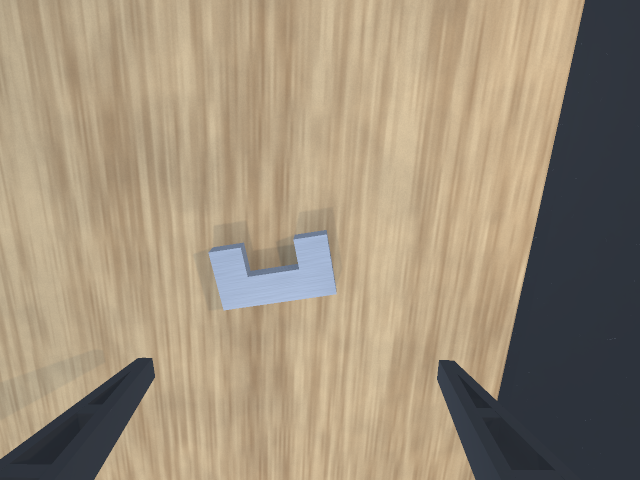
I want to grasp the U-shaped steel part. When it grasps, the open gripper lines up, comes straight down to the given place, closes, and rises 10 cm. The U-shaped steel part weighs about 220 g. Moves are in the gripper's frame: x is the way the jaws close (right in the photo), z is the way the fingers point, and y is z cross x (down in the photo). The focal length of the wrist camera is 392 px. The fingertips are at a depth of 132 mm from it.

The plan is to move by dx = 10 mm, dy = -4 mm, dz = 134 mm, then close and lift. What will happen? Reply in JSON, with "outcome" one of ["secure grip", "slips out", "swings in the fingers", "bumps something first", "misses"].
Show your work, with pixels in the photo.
Open fingertips: [252, 238] and [397, 239]
Their height above the table: 6 mm
Way in: clear.
The fingers overlap it by 4 mm from their tips.
Width at the pads: 22 mm
Once gripped, the pads press on it head-on.
Weight: about 220 g
Center of mass: [275, 274], 37 mm horizontally from the middle of where it's gripped
The pads can hold that.
Answer: {"outcome": "secure grip"}
